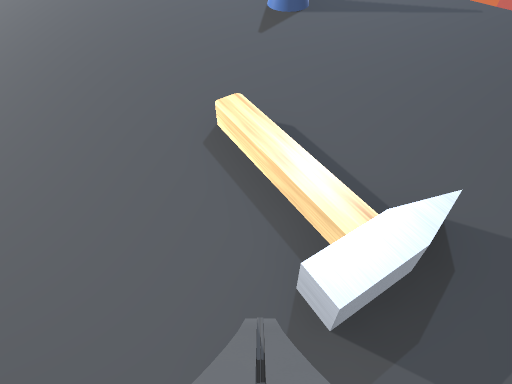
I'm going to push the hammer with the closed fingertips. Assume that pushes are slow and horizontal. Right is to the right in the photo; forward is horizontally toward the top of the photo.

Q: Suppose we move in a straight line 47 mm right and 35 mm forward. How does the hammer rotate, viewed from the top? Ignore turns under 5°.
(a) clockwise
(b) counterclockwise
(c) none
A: c
